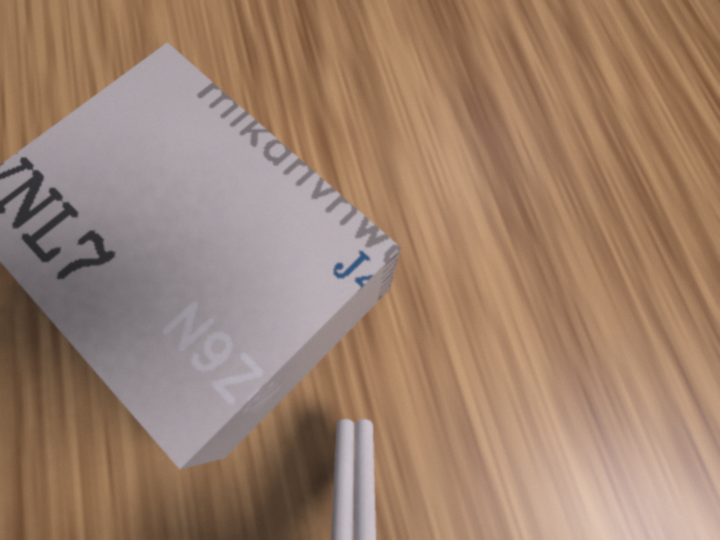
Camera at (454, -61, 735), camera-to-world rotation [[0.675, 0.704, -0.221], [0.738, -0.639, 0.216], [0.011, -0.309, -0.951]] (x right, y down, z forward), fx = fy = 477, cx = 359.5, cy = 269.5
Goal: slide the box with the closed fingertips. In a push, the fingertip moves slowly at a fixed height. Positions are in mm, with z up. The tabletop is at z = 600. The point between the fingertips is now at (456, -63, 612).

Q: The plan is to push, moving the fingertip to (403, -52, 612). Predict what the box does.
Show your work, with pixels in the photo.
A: The push goes from (354, 440) to (252, 257).
In the photo, it goes mostly up.
The center of mass is at (196, 250). Projected to the push's height, it's at (201, 256).
The push's line passes right of the center of mass.
Pushing up, right of the center of mass, turns it counterclockwise.
Answer: It slides, and turns counterclockwise by about 15° (seen from above).
